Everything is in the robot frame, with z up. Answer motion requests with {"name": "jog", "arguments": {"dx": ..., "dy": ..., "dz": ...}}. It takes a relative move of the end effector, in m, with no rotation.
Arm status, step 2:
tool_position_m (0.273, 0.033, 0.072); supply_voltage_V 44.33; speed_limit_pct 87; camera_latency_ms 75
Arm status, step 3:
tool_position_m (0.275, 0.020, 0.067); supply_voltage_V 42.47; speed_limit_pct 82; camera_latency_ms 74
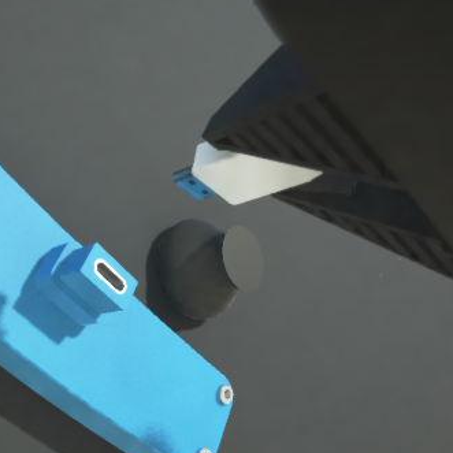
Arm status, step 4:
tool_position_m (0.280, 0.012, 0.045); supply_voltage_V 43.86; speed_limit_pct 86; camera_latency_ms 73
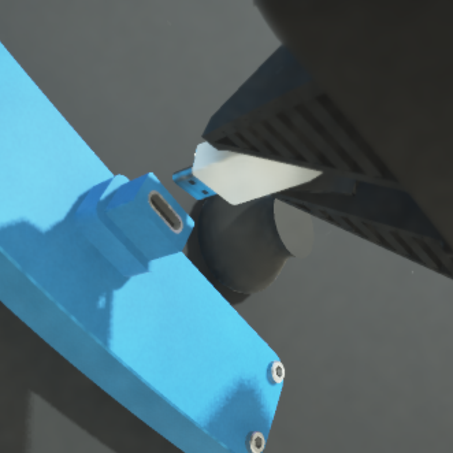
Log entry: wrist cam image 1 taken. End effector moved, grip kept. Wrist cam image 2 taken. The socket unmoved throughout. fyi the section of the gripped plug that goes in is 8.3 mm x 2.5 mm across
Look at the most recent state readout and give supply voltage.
43.86 V
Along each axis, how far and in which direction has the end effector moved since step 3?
(0.005, -0.008, -0.022)
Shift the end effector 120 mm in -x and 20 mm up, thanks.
{"name": "jog", "arguments": {"dx": -0.120, "dy": 0.000, "dz": 0.020}}
